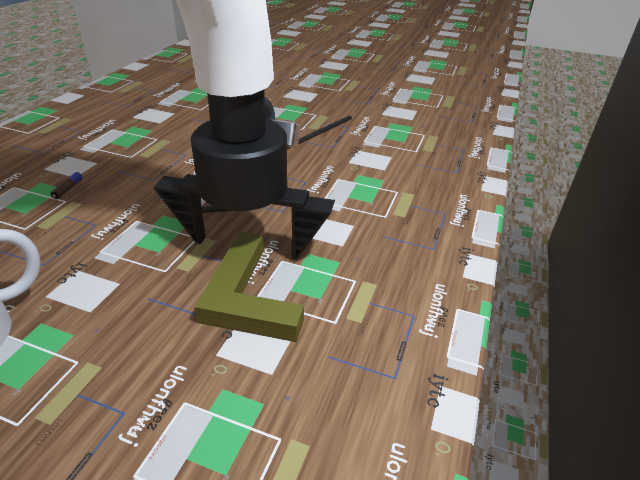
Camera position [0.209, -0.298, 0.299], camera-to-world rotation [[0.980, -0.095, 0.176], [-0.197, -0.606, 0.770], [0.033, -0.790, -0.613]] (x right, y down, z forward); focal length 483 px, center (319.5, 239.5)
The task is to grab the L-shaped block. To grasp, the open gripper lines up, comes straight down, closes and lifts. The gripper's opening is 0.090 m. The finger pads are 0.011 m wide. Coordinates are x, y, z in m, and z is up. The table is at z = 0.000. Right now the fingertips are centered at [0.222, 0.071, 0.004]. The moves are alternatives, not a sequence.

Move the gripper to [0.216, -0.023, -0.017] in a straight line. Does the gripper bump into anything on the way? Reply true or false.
true

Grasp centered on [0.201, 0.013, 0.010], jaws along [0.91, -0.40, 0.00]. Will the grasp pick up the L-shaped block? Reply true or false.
true

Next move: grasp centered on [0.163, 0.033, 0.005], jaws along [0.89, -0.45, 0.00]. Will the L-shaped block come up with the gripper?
No

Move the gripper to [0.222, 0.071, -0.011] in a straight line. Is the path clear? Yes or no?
No

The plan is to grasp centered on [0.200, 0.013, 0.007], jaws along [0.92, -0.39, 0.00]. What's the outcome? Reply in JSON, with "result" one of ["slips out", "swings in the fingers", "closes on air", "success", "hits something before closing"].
{"result": "success"}

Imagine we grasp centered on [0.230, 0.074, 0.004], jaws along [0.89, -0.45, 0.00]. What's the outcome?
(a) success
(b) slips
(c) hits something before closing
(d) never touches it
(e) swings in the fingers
a

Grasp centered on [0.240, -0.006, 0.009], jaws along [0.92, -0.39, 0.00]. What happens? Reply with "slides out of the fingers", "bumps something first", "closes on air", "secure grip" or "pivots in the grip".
bumps something first

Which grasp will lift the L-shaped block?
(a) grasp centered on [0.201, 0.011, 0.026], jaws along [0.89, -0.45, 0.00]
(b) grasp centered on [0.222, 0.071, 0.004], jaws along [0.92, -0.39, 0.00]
(b)
